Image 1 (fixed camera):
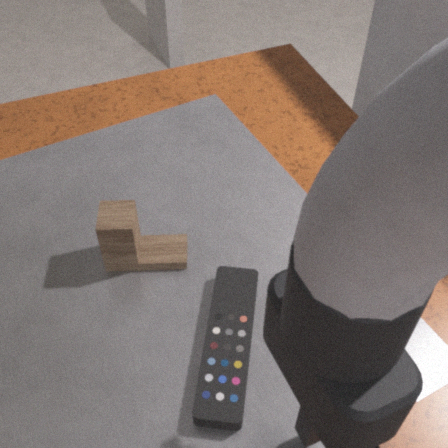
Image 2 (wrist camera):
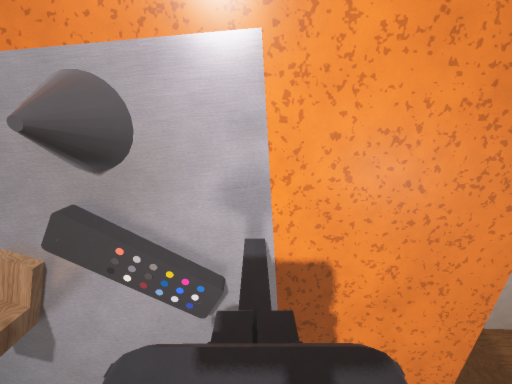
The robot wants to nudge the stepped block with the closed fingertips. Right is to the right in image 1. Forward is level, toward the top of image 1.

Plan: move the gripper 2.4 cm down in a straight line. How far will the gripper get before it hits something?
About 1.5 cm
